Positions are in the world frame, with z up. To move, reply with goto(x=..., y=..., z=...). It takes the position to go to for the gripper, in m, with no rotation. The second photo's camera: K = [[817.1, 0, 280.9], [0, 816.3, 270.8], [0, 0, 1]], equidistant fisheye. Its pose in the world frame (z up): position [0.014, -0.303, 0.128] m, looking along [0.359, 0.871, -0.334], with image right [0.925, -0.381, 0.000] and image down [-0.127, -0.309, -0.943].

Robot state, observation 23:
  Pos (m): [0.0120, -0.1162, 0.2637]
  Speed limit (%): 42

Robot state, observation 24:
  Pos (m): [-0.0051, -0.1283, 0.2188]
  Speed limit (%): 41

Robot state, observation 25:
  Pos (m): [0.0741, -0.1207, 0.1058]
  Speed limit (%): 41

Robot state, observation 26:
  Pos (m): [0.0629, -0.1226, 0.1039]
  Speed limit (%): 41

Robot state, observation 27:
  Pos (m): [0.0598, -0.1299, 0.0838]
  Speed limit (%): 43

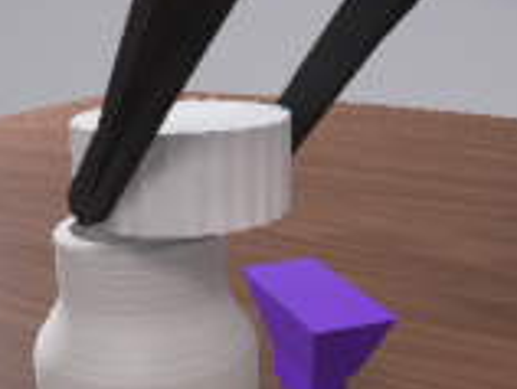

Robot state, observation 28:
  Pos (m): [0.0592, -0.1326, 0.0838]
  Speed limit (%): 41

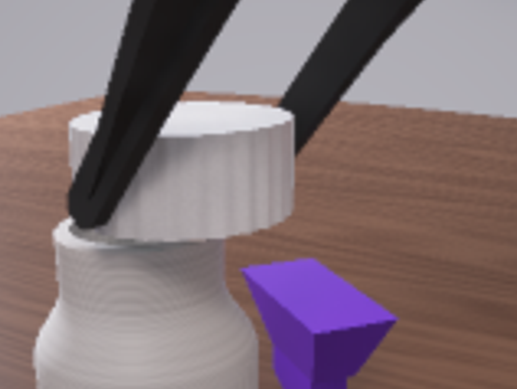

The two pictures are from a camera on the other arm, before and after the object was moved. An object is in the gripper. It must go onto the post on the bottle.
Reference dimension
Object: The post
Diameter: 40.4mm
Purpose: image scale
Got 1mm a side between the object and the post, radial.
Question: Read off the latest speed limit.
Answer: 41%
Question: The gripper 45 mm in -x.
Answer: goto(x=0.0142, y=-0.1326, z=0.0838)
